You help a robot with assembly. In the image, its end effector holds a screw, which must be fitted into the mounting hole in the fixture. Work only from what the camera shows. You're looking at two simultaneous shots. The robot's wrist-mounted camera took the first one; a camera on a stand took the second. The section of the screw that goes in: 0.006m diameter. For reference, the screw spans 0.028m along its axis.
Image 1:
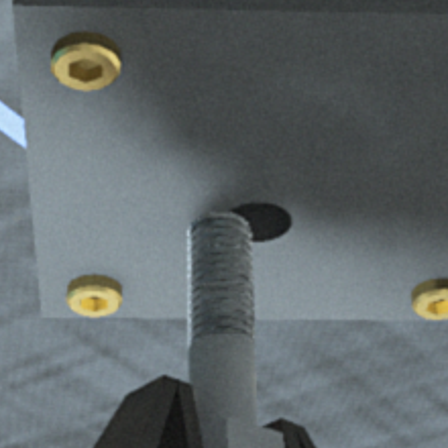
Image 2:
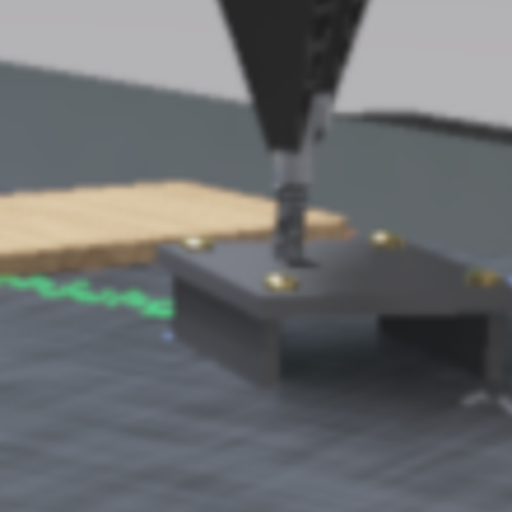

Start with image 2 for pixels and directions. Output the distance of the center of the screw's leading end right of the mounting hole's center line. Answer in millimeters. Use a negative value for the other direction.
-2
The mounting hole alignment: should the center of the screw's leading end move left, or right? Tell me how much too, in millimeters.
right, 2 mm
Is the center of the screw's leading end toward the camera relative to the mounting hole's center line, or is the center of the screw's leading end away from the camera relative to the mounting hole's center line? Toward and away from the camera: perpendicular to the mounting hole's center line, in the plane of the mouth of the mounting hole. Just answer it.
away
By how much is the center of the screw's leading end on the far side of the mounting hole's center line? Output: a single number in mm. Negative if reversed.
3
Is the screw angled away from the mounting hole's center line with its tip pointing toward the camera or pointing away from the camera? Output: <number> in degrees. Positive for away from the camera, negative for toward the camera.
-1.4
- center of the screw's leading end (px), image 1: (219, 229)
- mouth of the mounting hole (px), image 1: (257, 222)
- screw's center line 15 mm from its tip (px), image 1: (222, 371)
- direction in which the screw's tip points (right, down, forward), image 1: [-0.01, -0.73, 0.68]
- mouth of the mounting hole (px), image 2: (299, 264)
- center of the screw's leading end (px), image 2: (286, 258)
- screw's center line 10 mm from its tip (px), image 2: (291, 199)
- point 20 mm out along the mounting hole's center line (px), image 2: (306, 143)
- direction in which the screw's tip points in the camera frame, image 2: [-0.06, 0.99, 0.15]
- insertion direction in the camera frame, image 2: [-0.03, 0.99, 0.17]
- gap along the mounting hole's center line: 0 mm
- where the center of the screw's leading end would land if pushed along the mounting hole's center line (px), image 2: (286, 260)
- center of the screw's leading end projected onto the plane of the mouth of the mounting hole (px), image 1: (219, 227)
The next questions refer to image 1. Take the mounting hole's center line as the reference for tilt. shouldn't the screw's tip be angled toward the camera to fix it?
yes
